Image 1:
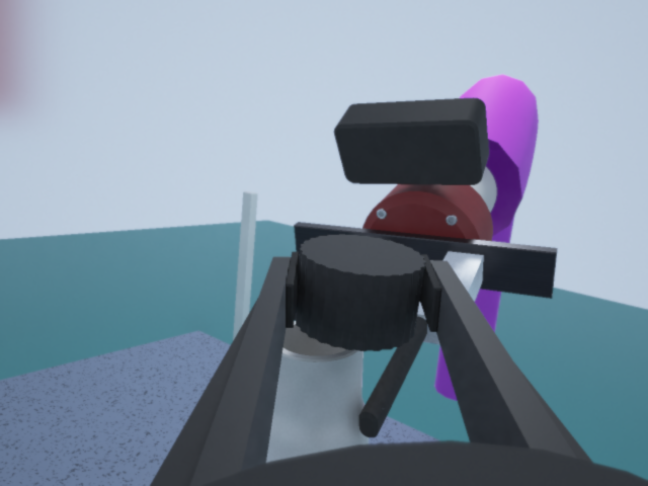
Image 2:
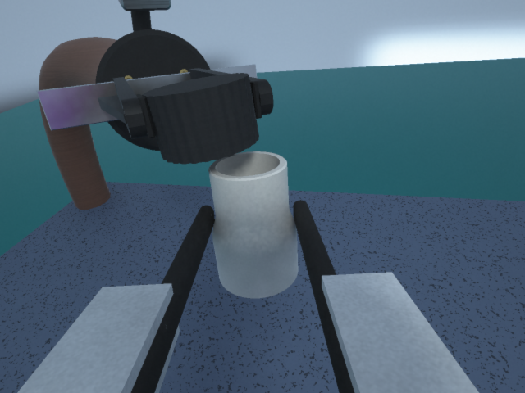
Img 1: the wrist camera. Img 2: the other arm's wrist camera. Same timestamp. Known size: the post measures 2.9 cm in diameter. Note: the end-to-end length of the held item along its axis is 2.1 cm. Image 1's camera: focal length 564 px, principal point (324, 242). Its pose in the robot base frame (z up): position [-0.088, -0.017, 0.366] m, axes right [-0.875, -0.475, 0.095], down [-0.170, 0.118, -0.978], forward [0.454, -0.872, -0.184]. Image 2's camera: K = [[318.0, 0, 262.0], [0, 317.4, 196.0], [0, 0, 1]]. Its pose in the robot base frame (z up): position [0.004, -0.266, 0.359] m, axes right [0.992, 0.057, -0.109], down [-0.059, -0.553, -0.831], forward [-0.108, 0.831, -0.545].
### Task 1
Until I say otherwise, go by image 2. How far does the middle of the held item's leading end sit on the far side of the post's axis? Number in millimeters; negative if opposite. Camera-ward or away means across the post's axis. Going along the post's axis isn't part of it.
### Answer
+2
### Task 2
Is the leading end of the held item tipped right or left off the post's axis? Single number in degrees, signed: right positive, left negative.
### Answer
+4.9
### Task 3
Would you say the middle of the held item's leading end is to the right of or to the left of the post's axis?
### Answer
left
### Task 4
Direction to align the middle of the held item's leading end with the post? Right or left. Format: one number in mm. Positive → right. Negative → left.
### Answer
+12
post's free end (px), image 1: (316, 337)
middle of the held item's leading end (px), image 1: (354, 322)
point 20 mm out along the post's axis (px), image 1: (316, 275)
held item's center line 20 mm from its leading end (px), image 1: (362, 257)
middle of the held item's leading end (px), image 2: (211, 144)
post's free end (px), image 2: (247, 163)
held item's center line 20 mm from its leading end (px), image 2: (197, 87)
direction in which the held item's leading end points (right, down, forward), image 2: [0.16, 0.88, 0.45]
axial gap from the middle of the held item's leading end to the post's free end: 8 mm
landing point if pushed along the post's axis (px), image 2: (214, 165)
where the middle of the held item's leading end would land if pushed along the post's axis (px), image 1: (353, 346)
